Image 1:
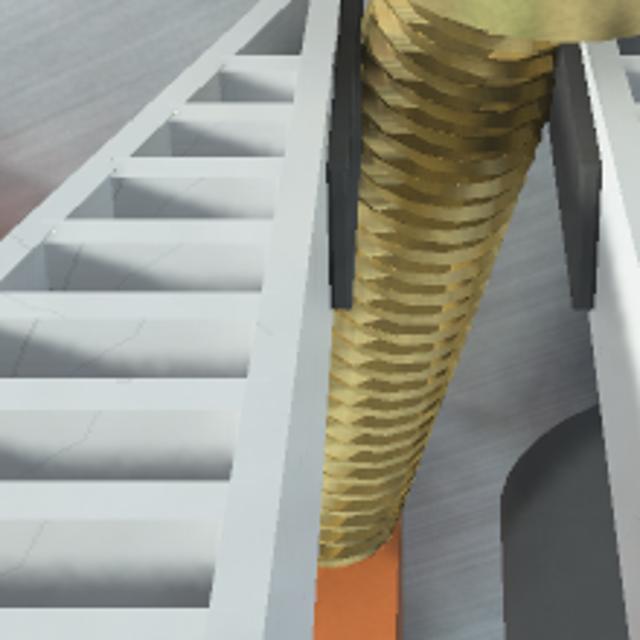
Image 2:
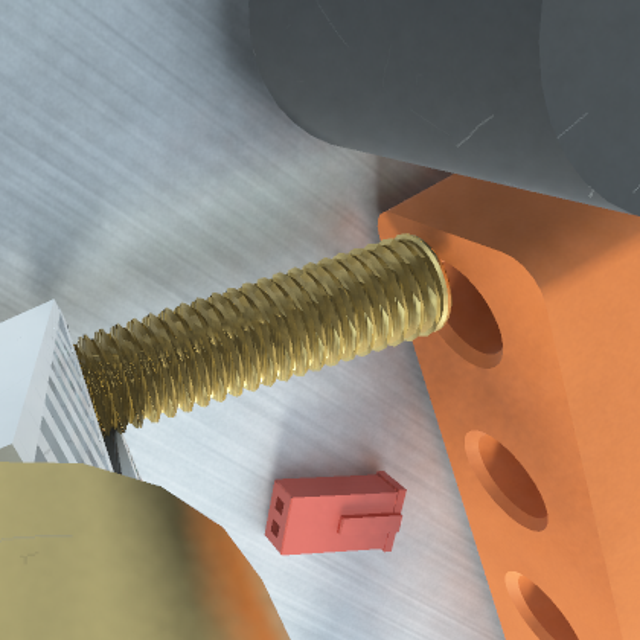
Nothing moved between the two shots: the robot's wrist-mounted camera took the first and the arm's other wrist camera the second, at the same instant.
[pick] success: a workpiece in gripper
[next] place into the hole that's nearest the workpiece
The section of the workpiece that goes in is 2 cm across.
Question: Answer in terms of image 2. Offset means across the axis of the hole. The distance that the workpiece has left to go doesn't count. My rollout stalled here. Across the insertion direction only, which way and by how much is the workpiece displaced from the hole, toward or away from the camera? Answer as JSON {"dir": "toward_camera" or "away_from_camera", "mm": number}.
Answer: {"dir": "toward_camera", "mm": 5.0}
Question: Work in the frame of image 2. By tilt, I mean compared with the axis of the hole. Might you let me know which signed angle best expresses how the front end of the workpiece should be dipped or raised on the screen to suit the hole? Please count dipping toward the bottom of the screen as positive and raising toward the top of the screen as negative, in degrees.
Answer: -10°
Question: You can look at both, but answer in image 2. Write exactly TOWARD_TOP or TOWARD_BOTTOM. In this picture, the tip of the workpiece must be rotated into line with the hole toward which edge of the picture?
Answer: TOWARD_TOP
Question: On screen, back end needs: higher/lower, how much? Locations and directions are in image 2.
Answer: Lower, 10°
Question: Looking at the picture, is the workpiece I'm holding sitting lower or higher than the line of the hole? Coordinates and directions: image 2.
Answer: higher
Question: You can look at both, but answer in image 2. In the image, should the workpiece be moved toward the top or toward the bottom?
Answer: Bottom
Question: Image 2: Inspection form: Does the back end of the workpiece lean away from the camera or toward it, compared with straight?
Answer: The back end leans 6° toward the camera.
